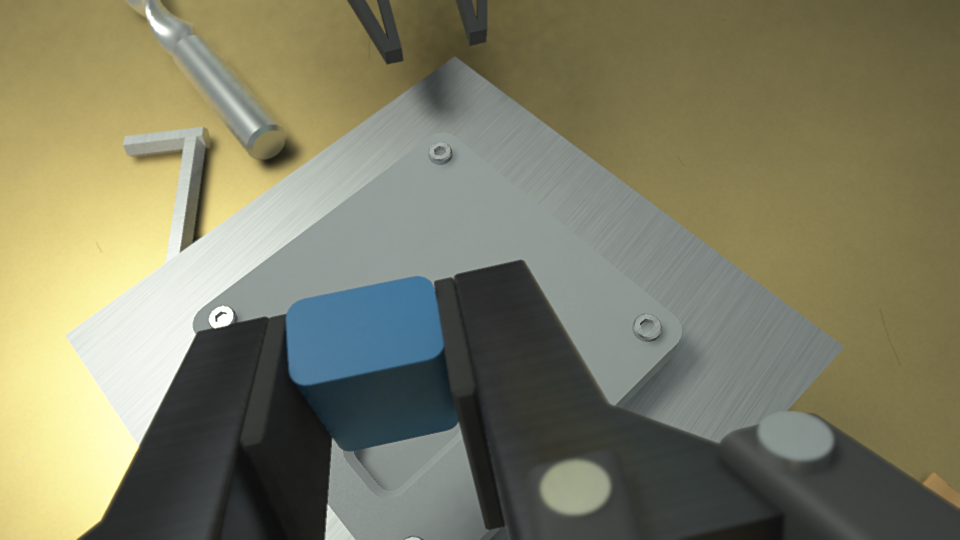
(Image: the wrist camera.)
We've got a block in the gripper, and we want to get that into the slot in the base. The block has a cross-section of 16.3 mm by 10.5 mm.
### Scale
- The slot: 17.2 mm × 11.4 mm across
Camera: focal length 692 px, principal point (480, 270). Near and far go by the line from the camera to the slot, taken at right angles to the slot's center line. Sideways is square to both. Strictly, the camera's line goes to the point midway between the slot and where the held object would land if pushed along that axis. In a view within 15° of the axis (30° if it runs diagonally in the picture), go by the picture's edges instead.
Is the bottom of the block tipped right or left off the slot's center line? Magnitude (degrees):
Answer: left, 3°
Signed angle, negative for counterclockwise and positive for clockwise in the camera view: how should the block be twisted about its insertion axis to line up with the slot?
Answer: -31°
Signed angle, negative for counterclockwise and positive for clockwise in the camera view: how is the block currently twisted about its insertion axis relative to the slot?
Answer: 31°
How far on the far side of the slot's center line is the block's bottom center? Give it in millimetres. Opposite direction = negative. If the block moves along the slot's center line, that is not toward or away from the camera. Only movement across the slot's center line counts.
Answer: -5.0
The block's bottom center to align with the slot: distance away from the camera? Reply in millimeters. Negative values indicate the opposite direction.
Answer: 5.0
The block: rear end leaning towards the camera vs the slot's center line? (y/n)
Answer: no
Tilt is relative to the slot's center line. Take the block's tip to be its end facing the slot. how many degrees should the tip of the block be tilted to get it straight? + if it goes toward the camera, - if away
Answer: -3°
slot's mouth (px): (405, 434)
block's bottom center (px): (394, 403)
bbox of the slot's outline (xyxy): [345, 377, 465, 495]
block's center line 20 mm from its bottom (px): (365, 331)
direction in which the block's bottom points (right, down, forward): [0.06, 0.54, 0.84]
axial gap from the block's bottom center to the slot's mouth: 27.5 mm
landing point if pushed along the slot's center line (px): (425, 455)
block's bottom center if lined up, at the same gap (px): (371, 377)
